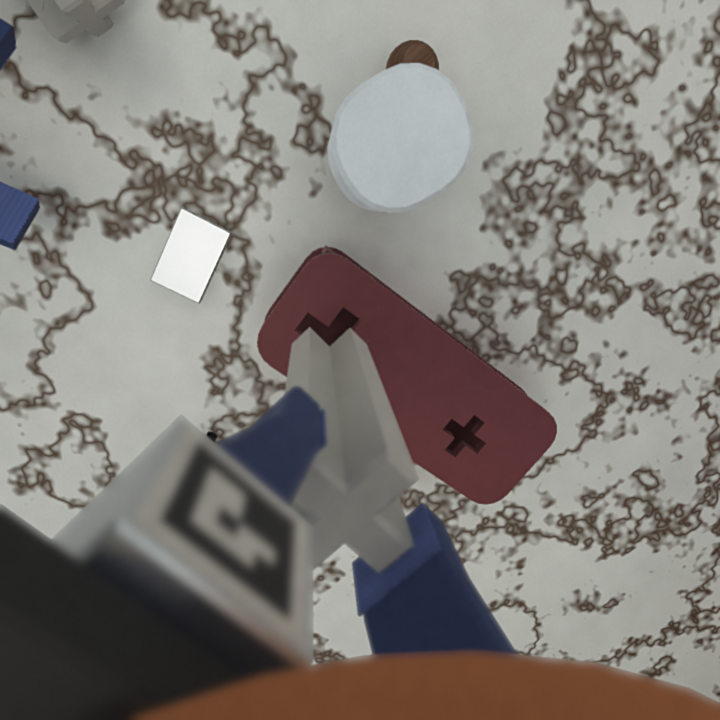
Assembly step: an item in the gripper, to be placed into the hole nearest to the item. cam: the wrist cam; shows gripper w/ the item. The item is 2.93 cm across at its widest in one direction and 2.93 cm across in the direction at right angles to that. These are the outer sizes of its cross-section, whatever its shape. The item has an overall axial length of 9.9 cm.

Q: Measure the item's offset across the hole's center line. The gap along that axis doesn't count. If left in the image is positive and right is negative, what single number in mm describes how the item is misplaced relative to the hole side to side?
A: +1 mm

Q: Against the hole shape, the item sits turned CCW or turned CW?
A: CW

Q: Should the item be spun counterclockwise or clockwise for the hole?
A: Counterclockwise

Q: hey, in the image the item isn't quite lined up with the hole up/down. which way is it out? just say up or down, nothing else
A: down

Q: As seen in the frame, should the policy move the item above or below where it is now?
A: Above

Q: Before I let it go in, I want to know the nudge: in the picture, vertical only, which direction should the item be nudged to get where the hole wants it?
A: Up
